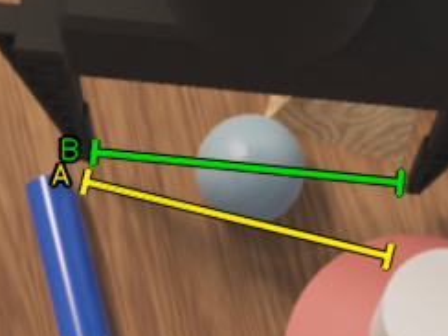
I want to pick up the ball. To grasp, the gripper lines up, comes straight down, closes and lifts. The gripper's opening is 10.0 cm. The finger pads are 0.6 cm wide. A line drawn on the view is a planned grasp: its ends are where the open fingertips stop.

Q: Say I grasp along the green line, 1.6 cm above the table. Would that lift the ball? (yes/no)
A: yes
